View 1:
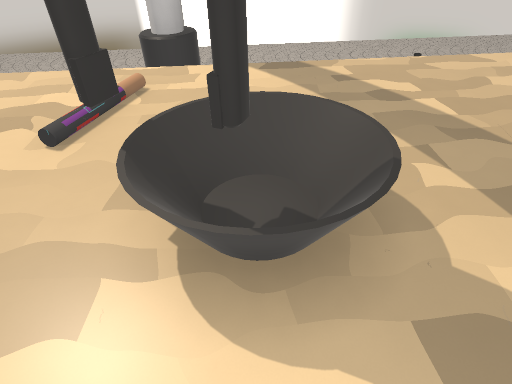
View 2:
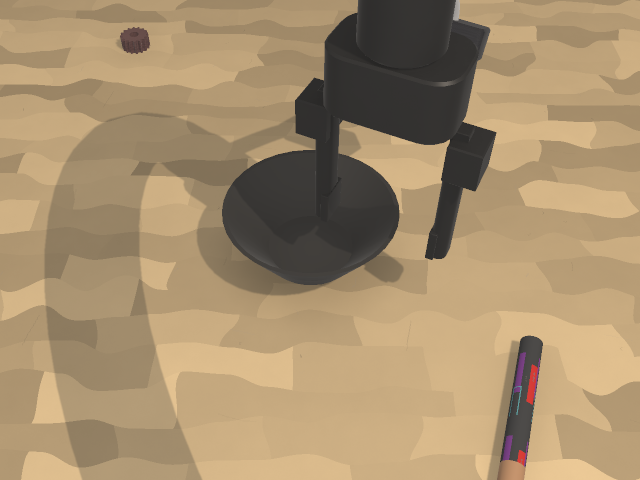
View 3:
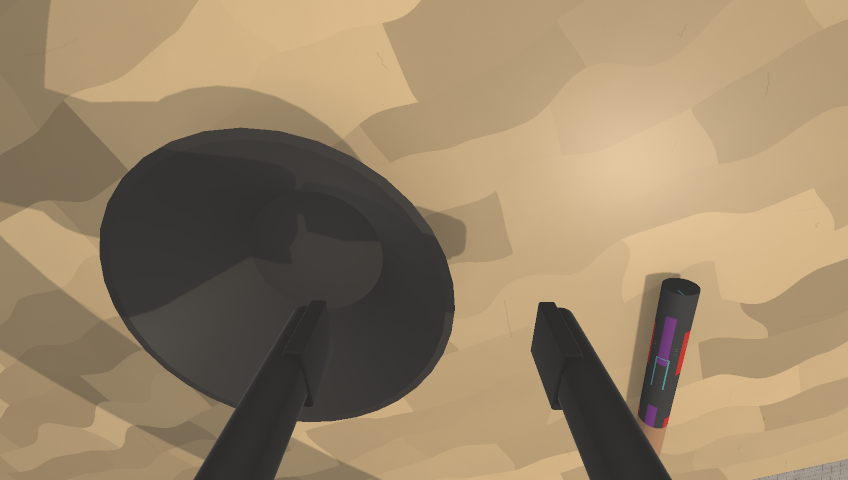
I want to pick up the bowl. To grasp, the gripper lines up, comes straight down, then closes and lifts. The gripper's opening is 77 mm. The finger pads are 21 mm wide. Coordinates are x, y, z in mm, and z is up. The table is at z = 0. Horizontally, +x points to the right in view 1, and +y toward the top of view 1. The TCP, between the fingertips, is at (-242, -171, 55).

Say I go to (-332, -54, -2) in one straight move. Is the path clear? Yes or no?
No
